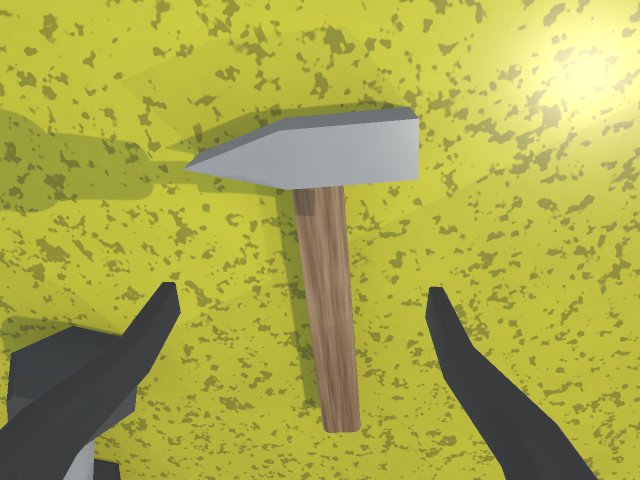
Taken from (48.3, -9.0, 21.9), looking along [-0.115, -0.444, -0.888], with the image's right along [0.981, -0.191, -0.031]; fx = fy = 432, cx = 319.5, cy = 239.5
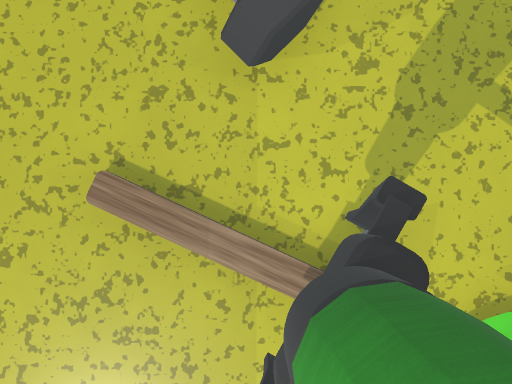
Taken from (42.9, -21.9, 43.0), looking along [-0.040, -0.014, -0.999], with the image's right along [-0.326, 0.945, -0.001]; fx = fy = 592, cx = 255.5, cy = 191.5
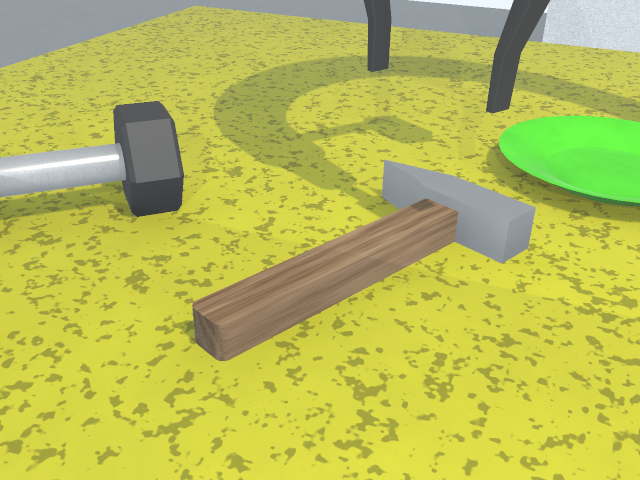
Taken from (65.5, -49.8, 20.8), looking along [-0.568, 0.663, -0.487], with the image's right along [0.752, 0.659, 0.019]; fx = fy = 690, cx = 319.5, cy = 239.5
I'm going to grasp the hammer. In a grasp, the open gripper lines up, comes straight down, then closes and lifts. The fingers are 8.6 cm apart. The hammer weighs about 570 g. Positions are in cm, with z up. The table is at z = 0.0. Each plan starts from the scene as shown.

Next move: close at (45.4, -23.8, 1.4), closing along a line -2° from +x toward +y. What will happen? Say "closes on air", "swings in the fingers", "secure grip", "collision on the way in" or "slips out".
swings in the fingers

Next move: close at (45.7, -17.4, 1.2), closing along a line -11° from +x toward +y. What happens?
It's held firmly, and lifts cleanly.

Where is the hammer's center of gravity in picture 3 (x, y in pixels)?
(449, 215)
